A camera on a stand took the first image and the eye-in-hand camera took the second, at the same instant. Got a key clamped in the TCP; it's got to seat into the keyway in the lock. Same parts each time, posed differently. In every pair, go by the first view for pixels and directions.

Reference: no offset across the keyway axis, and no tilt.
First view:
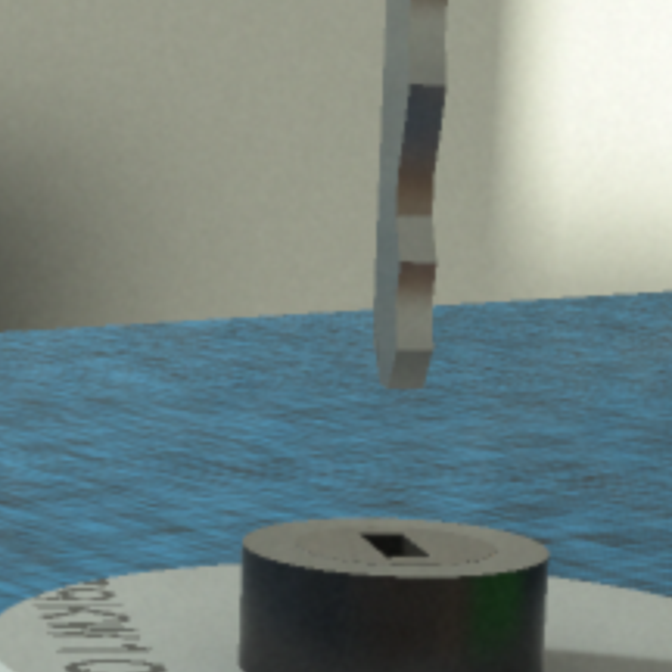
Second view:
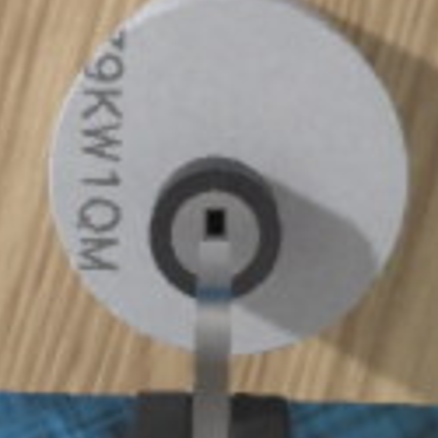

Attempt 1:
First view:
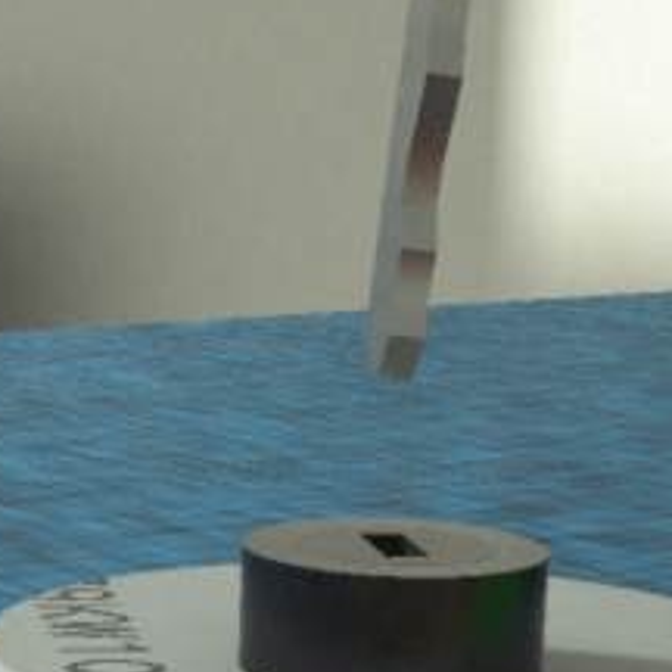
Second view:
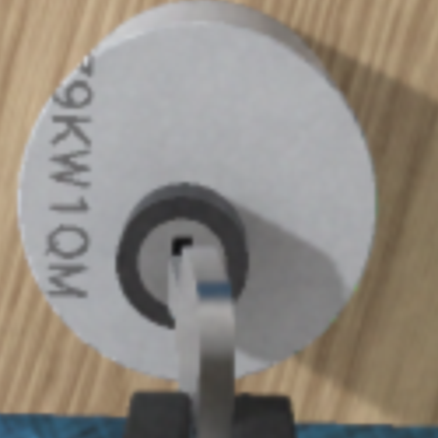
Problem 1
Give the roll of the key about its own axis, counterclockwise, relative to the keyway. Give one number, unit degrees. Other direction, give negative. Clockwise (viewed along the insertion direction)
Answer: 0
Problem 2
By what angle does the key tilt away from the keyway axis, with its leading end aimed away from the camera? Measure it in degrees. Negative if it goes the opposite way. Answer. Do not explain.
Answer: -5
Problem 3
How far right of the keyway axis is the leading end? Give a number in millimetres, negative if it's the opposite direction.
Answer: -0.8
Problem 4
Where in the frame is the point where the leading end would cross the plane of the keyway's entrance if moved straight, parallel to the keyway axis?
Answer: [383, 541]
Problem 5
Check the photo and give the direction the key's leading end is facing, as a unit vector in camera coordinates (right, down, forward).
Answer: [-0.12, 0.99, 0.12]
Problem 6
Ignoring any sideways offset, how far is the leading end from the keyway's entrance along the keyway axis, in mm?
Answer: 11.6 mm
